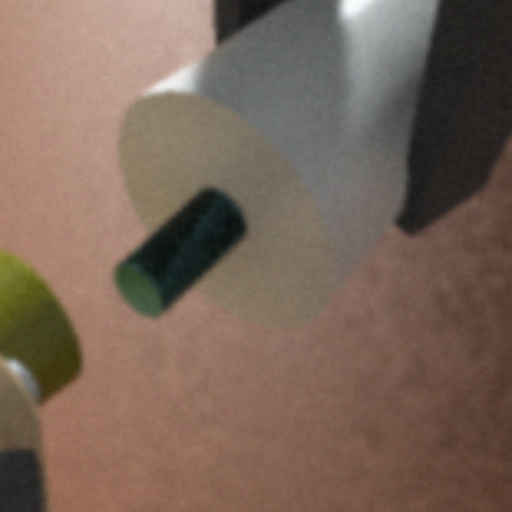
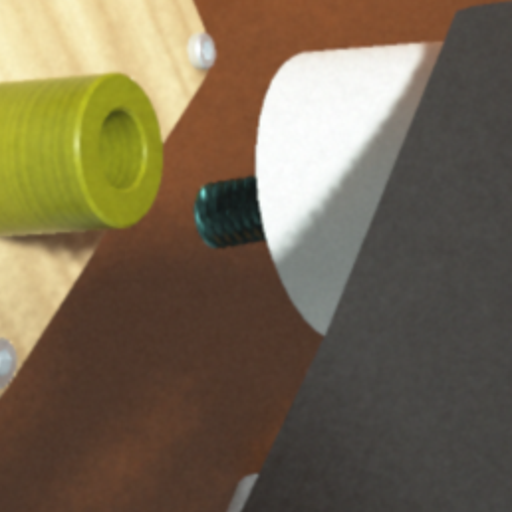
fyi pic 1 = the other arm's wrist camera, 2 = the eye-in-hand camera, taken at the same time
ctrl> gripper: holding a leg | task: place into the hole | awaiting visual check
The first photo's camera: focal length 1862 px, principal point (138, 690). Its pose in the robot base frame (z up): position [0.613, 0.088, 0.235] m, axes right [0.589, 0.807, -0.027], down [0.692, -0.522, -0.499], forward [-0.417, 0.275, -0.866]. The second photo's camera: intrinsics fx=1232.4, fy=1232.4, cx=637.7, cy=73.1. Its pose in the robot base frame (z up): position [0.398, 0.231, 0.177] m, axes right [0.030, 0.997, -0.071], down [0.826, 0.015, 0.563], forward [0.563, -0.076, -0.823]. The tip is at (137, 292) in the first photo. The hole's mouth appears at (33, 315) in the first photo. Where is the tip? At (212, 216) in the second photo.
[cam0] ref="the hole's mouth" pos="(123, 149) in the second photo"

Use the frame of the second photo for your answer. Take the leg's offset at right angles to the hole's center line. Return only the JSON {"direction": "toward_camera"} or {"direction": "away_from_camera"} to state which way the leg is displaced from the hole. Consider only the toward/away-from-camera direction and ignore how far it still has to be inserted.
{"direction": "away_from_camera"}

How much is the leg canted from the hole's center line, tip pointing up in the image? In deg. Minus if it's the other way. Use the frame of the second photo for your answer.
-5

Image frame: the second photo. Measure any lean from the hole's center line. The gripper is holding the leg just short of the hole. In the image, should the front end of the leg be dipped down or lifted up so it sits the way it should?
up

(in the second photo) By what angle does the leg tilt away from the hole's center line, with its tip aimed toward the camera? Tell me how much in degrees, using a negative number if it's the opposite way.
-4
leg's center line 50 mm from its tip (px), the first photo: (395, 55)
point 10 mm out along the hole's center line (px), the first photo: (96, 270)
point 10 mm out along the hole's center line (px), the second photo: (204, 143)
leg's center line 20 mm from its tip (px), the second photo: (369, 189)
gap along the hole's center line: 9 mm
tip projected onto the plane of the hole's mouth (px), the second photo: (138, 221)
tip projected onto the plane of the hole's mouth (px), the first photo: (78, 335)

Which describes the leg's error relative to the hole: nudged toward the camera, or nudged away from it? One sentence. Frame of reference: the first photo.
It's nudged toward the camera.

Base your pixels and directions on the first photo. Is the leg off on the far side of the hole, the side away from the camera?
No
